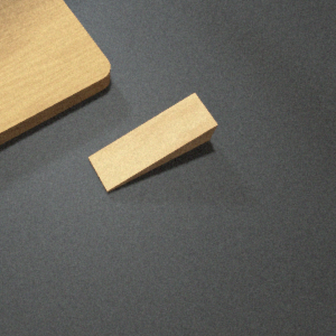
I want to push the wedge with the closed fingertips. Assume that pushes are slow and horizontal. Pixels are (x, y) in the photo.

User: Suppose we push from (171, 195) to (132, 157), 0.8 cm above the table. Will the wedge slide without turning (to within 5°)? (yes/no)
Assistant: no
